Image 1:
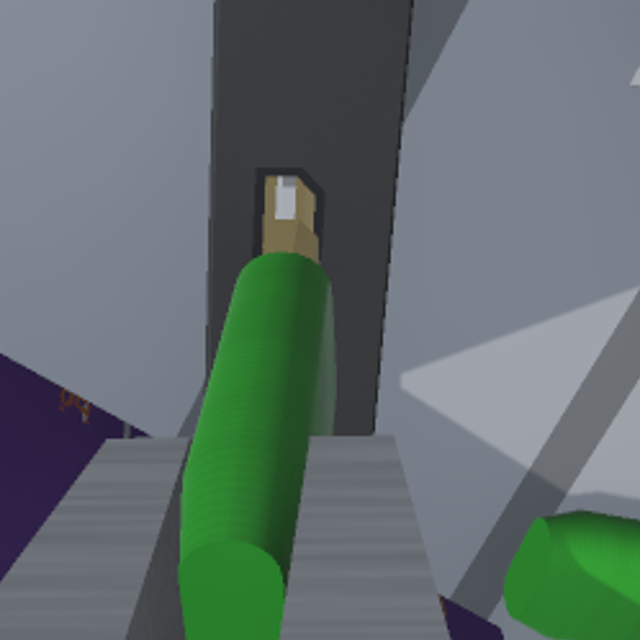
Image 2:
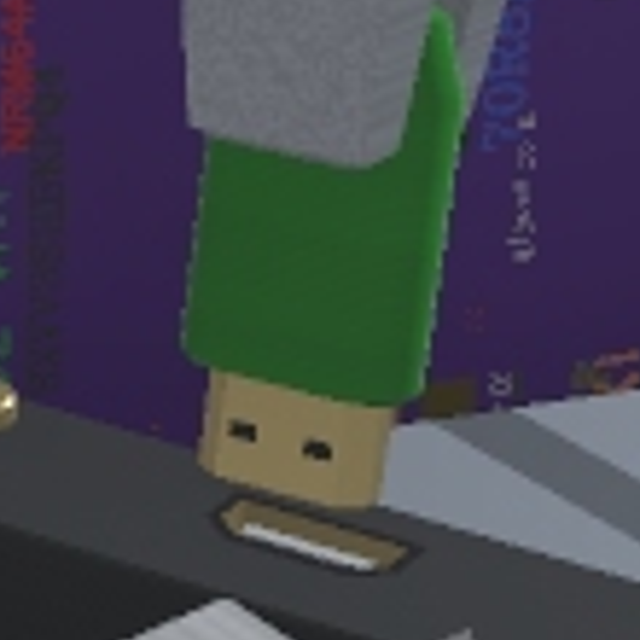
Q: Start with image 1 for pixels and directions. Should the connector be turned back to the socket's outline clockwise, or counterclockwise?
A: clockwise
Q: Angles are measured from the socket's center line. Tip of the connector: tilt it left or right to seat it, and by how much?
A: Left by 11°
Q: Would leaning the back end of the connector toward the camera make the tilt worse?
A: Yes
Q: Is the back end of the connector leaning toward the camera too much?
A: Yes
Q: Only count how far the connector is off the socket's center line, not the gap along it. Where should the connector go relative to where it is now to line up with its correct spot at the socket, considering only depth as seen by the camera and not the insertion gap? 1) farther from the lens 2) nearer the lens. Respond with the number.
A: 2
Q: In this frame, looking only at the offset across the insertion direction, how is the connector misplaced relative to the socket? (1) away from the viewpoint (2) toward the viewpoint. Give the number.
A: 1
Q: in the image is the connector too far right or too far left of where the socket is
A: too far right
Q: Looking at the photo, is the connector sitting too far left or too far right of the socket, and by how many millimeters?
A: Too far right, 0.6 mm
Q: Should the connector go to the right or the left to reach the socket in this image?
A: The left
